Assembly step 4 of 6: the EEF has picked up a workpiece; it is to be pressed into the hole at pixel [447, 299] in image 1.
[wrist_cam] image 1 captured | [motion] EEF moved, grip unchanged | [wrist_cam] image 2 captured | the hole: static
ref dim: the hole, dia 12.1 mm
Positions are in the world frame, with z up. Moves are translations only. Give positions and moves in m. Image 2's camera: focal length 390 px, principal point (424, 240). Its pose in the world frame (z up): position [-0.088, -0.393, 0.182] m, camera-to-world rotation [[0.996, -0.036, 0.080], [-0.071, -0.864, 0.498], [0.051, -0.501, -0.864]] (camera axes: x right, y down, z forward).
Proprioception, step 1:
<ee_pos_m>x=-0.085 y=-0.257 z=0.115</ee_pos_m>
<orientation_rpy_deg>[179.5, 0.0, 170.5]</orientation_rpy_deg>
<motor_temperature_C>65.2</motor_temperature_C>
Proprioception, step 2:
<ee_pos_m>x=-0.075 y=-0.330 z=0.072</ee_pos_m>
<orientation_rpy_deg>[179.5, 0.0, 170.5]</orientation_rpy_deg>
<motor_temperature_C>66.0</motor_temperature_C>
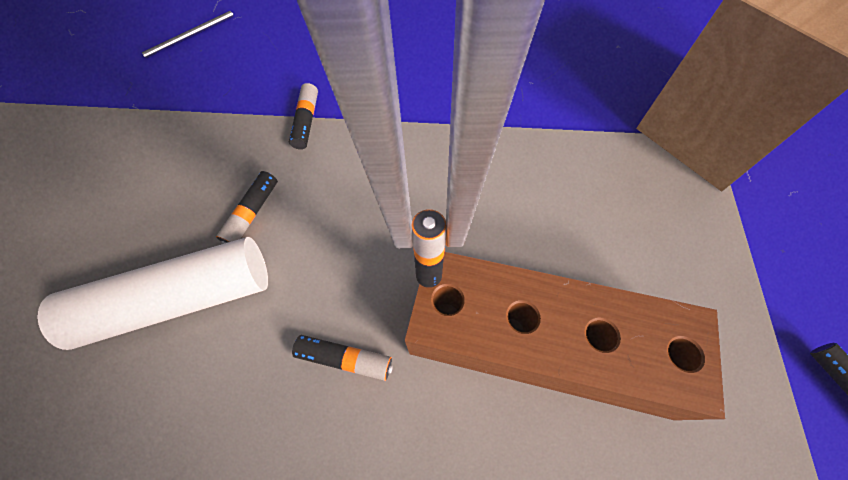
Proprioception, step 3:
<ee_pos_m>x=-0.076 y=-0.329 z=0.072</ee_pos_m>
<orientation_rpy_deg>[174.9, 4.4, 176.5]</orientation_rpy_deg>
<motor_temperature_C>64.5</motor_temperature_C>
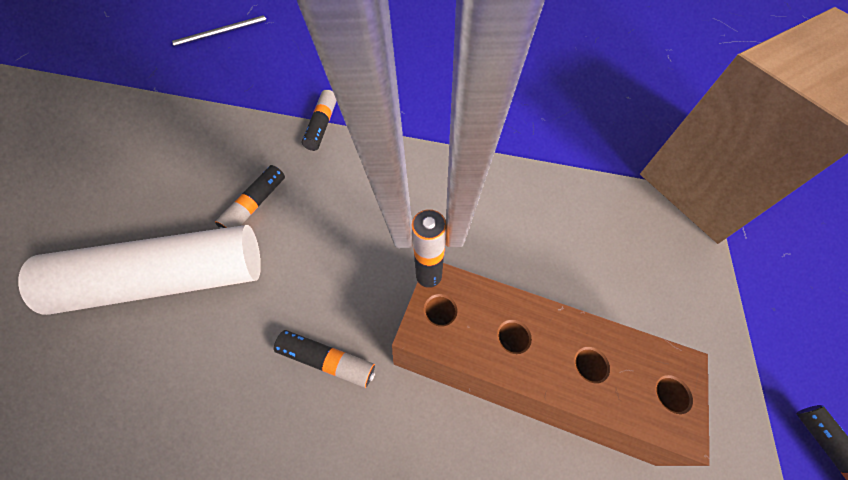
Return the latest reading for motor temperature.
64.5 C
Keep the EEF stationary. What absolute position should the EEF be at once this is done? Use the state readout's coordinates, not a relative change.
x=-0.076 y=-0.329 z=0.072
